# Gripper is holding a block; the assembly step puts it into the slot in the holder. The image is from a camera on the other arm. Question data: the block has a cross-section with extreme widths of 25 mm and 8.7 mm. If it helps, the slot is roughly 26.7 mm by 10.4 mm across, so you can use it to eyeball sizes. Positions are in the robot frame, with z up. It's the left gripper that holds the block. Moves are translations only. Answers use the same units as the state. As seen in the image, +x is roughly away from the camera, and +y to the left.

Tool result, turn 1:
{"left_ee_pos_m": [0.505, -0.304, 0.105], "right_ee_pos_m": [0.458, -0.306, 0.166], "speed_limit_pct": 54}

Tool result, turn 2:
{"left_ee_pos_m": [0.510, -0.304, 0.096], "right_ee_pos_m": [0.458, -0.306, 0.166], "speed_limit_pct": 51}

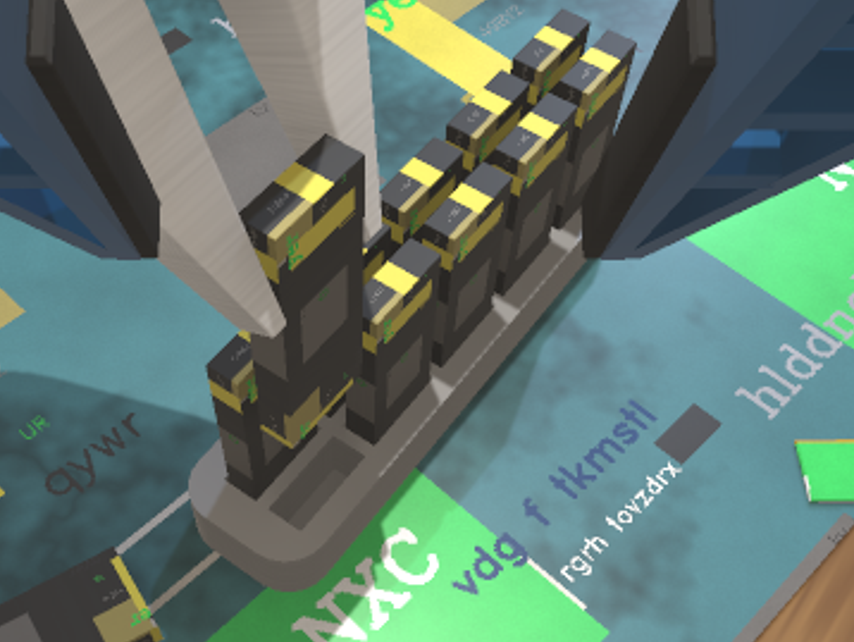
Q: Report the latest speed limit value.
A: 51%
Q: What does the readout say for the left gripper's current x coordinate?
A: 0.510
